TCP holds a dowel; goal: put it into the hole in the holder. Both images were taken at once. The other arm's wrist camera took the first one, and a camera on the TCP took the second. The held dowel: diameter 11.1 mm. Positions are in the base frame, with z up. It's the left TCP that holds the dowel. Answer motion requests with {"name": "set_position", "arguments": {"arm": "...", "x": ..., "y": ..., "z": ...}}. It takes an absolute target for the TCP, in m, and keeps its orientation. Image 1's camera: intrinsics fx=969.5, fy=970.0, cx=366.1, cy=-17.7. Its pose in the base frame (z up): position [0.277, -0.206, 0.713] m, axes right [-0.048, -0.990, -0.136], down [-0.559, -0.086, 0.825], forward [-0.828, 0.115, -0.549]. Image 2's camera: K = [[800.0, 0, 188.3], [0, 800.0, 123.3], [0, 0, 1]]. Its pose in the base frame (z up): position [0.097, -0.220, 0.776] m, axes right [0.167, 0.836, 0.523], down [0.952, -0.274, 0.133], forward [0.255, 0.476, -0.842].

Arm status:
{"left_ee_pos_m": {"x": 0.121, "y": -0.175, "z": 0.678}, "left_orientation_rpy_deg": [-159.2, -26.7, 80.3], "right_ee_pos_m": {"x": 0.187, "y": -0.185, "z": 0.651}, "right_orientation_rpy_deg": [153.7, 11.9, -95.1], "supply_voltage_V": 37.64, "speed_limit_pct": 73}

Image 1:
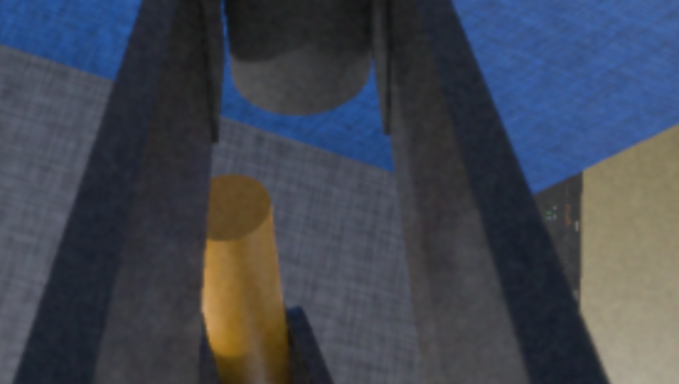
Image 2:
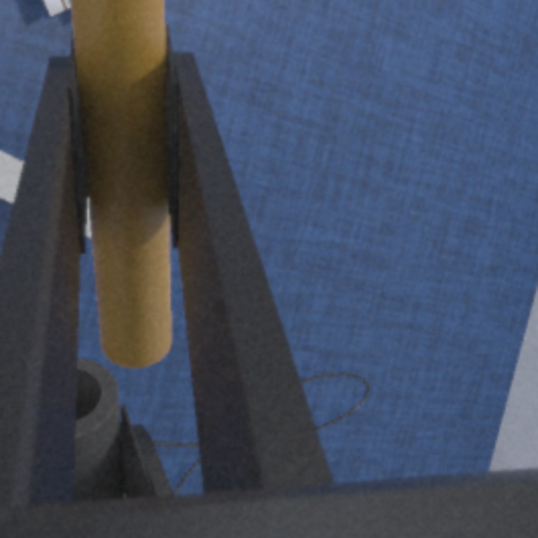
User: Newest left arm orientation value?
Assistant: [-159.2, -26.7, 80.3]
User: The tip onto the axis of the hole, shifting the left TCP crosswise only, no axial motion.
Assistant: {"name": "set_position", "arguments": {"arm": "left", "x": 0.118, "y": -0.183, "z": 0.669}}
